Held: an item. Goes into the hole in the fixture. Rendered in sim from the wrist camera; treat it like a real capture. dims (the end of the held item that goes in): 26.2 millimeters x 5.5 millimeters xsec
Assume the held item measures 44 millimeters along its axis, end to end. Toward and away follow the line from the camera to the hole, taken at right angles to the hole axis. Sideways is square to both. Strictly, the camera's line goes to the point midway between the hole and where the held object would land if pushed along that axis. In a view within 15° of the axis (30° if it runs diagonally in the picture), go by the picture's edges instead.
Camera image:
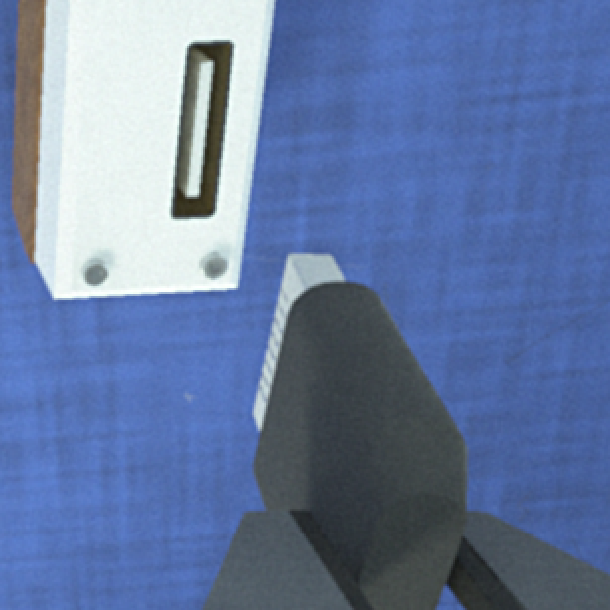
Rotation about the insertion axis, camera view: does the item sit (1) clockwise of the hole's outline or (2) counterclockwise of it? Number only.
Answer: 1
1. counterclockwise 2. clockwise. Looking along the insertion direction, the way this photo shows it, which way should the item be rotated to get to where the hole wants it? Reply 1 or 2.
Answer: 1
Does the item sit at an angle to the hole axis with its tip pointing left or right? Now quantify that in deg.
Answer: right, 9 degrees
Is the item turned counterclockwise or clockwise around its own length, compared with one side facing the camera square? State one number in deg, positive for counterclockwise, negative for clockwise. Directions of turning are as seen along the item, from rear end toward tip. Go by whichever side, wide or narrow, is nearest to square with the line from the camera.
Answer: -29
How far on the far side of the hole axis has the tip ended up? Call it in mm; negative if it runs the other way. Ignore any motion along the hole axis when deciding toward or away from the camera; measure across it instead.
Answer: 18.9
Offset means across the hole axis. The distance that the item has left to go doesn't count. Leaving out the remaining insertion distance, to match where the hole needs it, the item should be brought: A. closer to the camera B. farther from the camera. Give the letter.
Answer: A
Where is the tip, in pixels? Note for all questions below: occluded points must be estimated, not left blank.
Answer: (290, 338)
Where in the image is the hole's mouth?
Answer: (201, 132)
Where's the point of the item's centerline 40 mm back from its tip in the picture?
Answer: (386, 555)
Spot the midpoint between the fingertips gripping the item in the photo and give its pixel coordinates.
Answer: (359, 522)
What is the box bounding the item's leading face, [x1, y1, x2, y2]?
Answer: [252, 252, 332, 416]
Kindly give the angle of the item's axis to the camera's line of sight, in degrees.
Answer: 37 degrees
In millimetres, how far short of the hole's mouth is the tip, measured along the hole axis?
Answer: 24.9 mm
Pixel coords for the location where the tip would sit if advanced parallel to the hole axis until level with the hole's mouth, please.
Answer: (222, 256)
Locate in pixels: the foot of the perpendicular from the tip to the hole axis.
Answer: (270, 199)
